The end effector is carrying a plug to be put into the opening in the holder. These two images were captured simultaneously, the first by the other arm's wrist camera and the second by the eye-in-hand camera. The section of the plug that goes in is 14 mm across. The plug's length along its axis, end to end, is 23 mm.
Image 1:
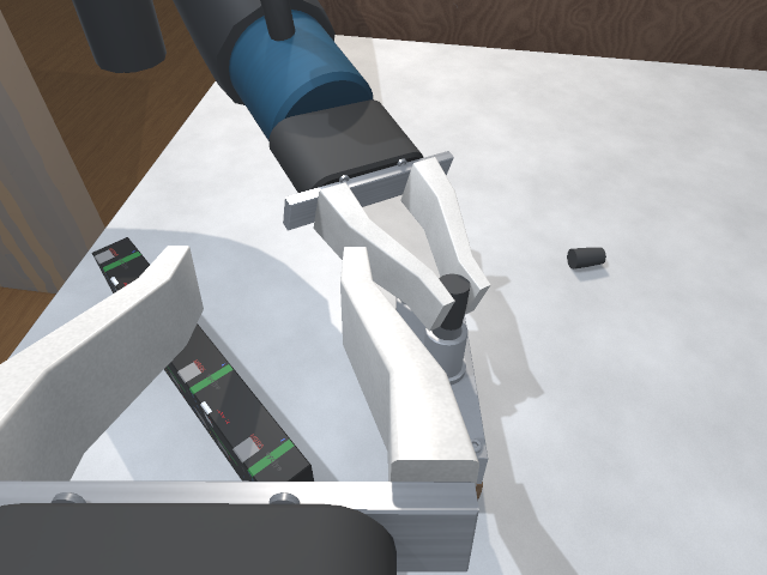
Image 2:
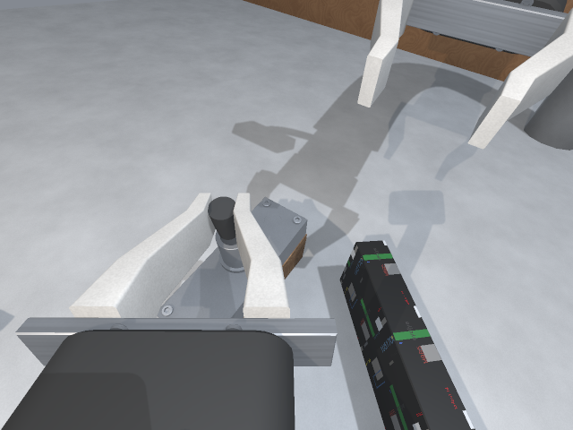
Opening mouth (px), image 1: (446, 329)
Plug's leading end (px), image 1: (449, 321)
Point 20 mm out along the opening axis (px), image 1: (451, 297)
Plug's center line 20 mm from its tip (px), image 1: (453, 288)
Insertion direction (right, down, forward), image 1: [-0.03, 0.77, 0.64]
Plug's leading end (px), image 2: (229, 230)
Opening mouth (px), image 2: (232, 234)
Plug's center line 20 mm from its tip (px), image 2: (223, 210)
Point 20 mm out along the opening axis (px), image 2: (227, 214)
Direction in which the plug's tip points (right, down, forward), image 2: [-0.01, 0.57, 0.82]
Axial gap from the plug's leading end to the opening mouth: 4 mm
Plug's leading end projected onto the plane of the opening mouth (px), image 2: (230, 234)
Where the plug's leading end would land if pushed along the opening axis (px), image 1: (448, 328)

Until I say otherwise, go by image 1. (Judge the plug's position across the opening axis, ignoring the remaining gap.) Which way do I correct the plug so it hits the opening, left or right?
left

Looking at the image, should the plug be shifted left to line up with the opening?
Yes

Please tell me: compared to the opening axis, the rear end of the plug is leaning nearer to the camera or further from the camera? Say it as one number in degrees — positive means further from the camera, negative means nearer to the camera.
1.6

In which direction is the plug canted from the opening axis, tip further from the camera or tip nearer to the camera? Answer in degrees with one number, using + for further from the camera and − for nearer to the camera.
-1.6

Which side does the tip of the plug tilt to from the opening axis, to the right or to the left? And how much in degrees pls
Right, 1.6°
